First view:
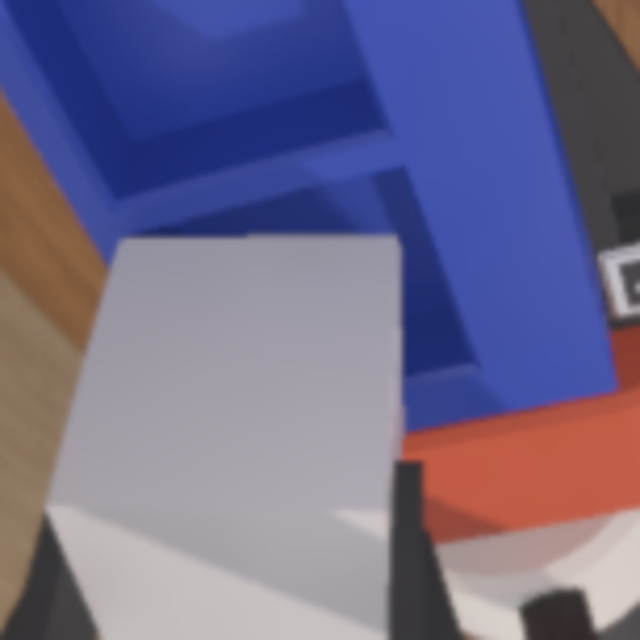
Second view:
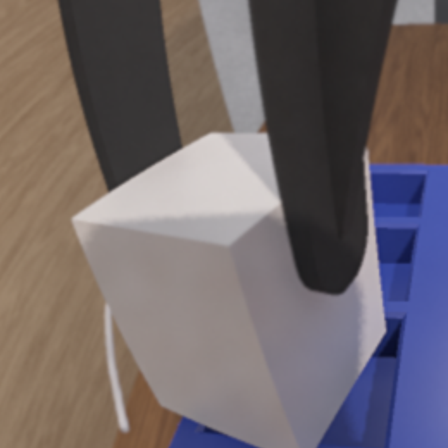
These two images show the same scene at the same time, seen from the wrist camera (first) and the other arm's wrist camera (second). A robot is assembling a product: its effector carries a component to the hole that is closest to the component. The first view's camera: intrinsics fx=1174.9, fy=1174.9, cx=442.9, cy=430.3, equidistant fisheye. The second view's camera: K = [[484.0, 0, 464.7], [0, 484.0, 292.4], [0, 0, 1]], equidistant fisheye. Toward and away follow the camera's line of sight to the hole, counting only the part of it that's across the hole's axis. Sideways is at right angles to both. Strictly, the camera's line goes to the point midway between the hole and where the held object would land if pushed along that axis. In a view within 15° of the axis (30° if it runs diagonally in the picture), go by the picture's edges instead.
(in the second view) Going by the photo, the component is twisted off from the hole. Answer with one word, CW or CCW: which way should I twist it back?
CCW
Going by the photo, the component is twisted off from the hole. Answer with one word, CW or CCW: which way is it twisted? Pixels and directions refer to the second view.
CW
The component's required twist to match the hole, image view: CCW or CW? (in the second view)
CCW
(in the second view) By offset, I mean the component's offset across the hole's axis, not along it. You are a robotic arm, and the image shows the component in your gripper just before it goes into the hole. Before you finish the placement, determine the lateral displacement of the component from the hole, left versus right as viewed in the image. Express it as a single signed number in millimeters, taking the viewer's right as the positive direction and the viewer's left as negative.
-6 mm
